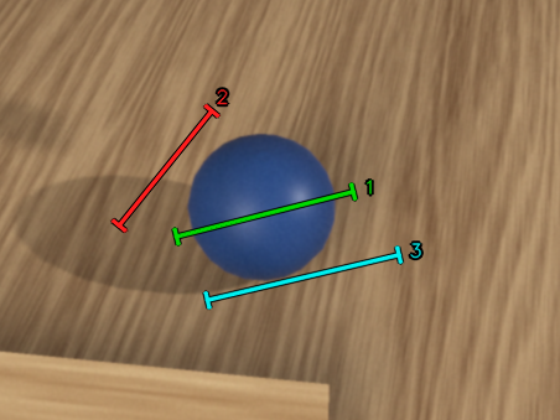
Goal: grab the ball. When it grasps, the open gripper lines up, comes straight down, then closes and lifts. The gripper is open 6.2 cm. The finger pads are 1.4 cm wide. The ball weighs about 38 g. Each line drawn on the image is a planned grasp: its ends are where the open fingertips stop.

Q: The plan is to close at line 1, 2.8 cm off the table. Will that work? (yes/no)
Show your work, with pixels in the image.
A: Open fingertips: [176, 236] and [353, 191]
Way in: clear.
The fingers overlap it by 2.2 cm from their tips.
Width at the pads: 4.8 cm
Once gripped, the pads press on it about 10° from head-on.
Weight: about 38 g
Center of mass: [261, 206], 0.6 cm horizontally from the middle of where it's gripped
The pads can hold that.
Answer: yes
